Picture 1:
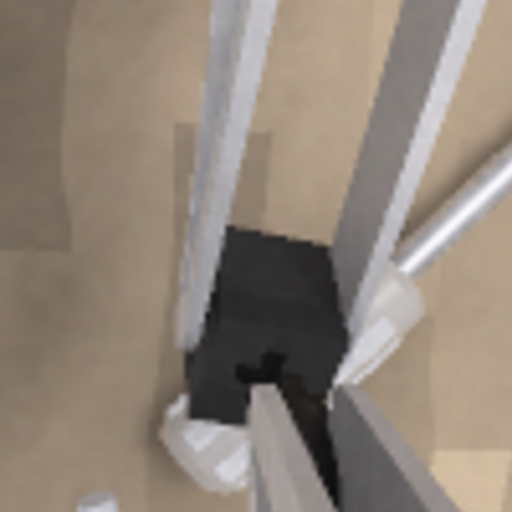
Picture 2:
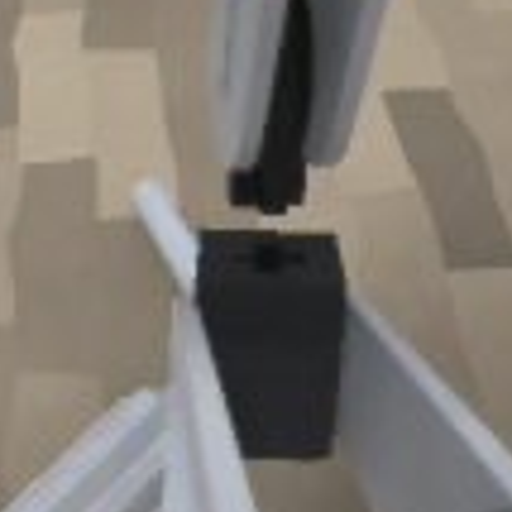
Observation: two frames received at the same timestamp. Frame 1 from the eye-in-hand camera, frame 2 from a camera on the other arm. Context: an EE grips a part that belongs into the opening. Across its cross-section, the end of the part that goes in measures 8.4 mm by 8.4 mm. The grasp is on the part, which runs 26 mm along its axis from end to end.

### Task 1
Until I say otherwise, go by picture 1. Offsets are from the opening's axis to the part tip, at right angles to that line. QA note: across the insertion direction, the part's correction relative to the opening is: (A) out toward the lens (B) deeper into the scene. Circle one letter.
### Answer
B
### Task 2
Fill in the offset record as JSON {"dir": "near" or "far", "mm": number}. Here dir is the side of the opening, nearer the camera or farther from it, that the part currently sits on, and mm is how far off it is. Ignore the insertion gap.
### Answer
{"dir": "near", "mm": 2.9}
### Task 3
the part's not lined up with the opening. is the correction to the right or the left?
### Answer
to the left
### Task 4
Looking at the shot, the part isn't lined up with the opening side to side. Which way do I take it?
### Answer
Left
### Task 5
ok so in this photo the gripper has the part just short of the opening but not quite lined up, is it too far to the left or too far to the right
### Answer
too far to the right
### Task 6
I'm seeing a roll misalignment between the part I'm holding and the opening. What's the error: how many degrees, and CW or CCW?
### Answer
13° CCW
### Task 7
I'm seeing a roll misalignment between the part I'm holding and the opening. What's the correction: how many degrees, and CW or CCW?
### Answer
13° CW
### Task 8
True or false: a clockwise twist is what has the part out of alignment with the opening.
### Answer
False
